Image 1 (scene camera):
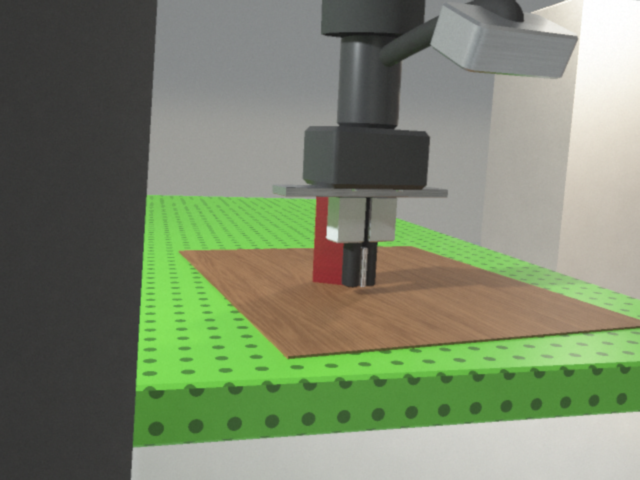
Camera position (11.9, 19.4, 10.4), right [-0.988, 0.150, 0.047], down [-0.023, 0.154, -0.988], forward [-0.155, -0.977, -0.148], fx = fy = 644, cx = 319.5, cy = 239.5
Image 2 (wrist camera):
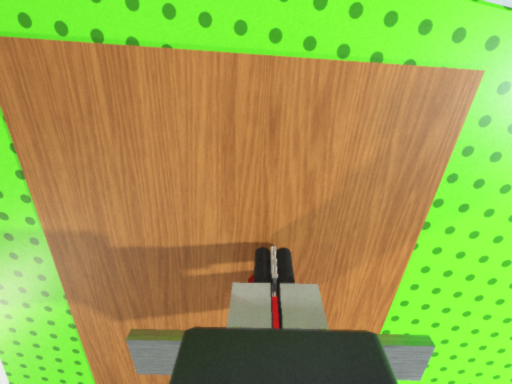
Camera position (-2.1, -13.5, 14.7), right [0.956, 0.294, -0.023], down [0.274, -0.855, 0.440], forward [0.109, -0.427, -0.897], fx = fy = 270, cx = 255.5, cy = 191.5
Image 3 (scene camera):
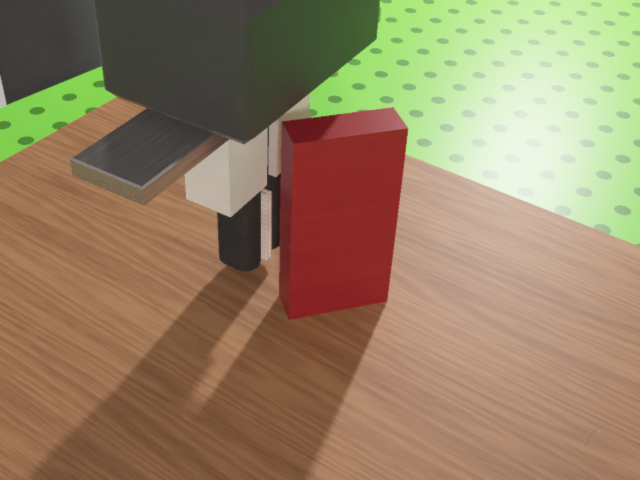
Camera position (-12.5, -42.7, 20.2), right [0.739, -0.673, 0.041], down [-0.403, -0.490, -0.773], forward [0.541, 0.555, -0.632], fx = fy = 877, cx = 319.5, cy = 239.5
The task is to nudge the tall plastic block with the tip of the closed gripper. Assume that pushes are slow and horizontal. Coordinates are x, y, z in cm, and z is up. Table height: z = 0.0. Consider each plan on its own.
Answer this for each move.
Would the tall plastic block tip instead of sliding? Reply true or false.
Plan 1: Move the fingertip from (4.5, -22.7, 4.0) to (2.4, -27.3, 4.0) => true
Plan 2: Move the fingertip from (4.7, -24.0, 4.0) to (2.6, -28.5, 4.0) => true
